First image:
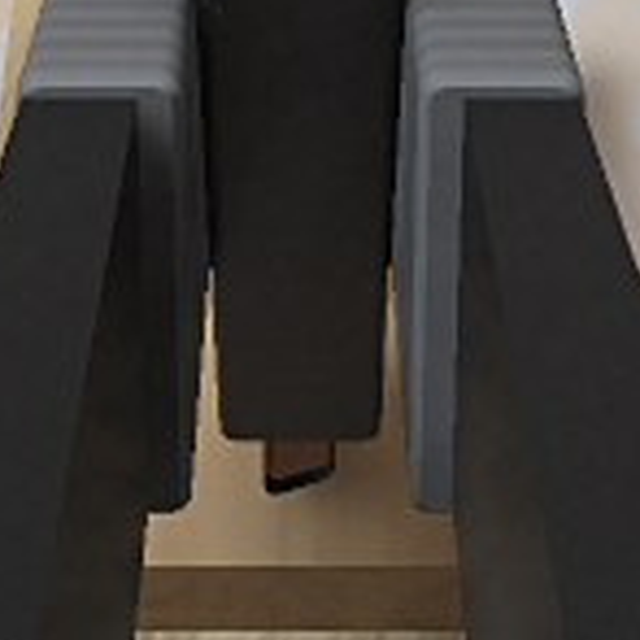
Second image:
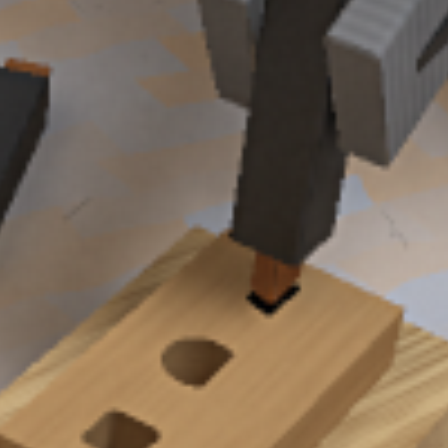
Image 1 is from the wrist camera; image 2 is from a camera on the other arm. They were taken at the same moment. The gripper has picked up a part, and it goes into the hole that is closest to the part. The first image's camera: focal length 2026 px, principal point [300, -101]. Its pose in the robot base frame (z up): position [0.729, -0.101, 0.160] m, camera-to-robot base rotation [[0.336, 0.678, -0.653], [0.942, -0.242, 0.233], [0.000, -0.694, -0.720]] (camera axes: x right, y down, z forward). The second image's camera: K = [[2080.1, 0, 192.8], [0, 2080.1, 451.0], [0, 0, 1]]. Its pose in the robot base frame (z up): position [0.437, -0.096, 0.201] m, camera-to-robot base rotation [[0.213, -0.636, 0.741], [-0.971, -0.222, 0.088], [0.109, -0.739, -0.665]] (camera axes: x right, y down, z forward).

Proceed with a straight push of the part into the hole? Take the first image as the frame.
Yes. It's lined up and straight, so push it straight in.
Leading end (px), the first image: [300, 428]
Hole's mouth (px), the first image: [299, 438]
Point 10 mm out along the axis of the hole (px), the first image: [299, 363]
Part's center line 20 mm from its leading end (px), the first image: [300, 269]
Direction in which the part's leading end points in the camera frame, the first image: [0.00, 0.69, 0.73]
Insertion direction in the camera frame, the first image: [0.00, 0.69, 0.72]
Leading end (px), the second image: [272, 284]
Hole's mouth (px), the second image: [271, 294]
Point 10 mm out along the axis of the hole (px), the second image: [281, 234]
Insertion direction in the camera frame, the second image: [-0.11, 0.74, 0.67]
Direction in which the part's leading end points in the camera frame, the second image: [-0.11, 0.74, 0.66]
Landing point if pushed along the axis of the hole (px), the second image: [271, 294]
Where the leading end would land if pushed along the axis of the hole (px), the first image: [300, 440]
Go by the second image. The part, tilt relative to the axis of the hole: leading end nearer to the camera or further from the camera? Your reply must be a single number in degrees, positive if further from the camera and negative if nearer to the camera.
0
